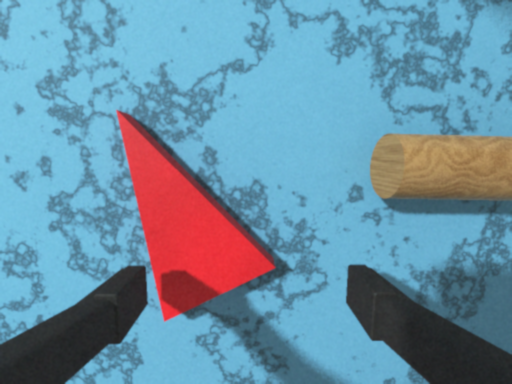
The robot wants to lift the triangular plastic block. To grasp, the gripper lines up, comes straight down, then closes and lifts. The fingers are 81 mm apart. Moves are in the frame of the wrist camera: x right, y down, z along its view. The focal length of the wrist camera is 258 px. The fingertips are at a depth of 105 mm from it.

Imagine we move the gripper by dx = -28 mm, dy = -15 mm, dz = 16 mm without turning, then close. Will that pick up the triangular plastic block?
Yes.
